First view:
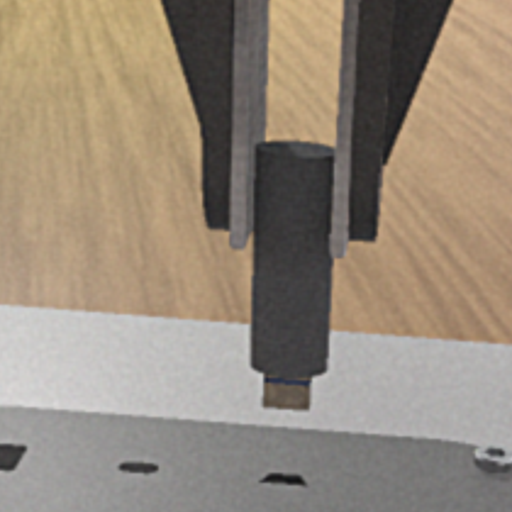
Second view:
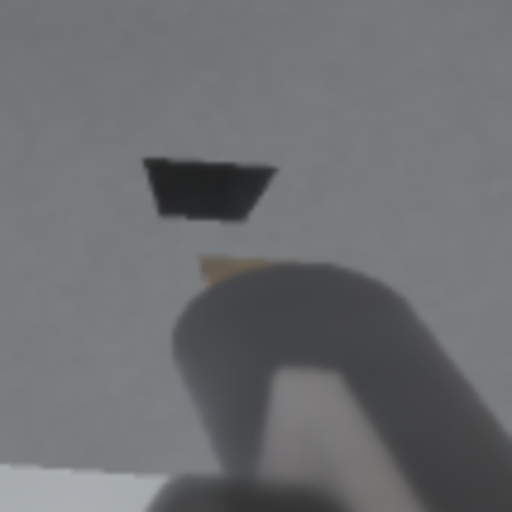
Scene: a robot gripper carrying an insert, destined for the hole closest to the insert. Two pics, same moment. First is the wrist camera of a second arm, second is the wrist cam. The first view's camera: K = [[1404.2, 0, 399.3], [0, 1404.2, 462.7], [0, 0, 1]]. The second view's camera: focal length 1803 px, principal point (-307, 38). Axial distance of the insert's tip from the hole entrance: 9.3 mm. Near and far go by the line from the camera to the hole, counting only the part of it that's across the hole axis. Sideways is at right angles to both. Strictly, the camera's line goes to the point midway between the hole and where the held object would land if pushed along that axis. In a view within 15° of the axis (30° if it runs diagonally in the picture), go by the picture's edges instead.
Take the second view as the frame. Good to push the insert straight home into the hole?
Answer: Yes. It's lined up and straight, so push it straight in.
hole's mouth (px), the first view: (284, 479)
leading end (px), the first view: (287, 405)
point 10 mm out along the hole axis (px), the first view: (287, 399)
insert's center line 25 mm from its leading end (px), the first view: (295, 186)
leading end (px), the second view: (263, 287)
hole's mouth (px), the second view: (206, 191)
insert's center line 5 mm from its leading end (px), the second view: (300, 350)
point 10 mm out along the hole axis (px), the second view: (268, 295)
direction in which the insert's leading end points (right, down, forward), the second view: [0.05, -0.30, 0.95]
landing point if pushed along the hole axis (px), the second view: (206, 191)
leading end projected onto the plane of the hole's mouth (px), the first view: (284, 479)
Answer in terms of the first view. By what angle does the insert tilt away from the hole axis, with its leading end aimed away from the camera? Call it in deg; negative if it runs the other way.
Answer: 0
